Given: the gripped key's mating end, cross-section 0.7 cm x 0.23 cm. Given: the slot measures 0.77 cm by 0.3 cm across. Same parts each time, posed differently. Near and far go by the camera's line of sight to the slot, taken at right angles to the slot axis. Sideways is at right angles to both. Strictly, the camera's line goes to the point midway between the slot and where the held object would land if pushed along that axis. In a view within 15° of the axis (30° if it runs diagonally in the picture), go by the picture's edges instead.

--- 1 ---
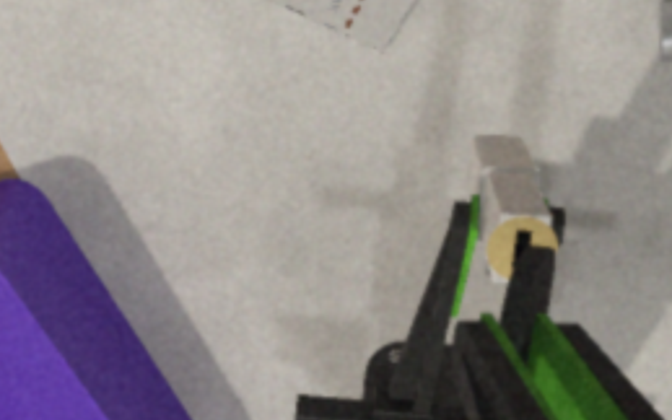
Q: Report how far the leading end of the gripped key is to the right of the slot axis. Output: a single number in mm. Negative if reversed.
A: 7.8
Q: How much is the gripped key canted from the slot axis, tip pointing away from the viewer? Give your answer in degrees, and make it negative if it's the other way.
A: 9
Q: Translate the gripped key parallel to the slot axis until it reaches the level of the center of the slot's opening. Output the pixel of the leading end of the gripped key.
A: [565, 241]

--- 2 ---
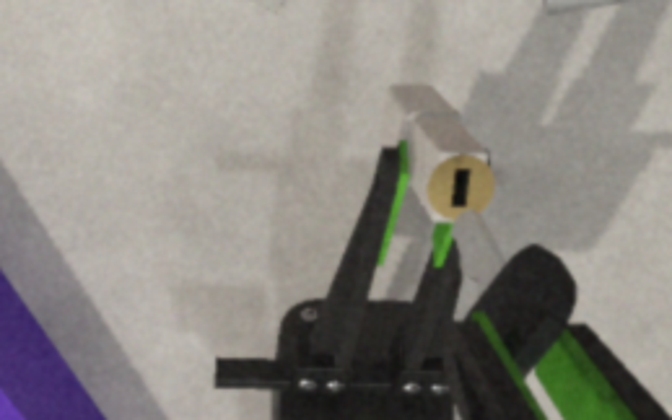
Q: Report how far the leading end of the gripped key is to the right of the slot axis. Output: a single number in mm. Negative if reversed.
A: -2.0
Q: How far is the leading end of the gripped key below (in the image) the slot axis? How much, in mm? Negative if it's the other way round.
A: 3.0
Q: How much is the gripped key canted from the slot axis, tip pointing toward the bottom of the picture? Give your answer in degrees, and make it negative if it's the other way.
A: -4
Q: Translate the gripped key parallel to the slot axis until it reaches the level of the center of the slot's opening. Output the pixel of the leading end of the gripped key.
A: [448, 202]
